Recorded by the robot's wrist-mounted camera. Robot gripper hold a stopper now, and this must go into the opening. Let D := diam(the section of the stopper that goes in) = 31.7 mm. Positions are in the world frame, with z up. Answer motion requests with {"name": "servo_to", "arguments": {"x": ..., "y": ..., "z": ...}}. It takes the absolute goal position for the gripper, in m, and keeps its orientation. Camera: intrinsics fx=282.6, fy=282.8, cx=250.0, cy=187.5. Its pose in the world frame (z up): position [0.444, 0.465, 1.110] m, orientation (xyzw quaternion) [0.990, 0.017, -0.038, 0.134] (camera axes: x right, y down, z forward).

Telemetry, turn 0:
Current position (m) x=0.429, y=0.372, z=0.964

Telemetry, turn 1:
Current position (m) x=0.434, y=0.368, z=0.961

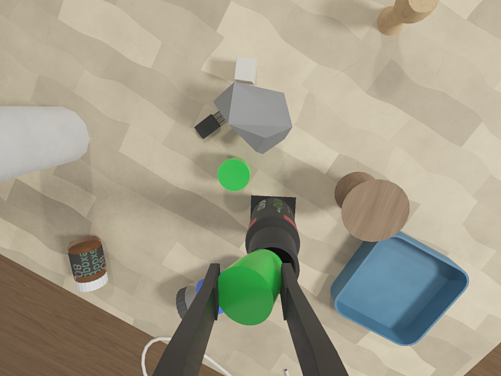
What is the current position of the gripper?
x=0.434, y=0.368, z=0.961
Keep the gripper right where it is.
{"name": "servo_to", "arguments": {"x": 0.434, "y": 0.368, "z": 0.961}}
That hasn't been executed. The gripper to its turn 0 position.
{"name": "servo_to", "arguments": {"x": 0.429, "y": 0.372, "z": 0.964}}
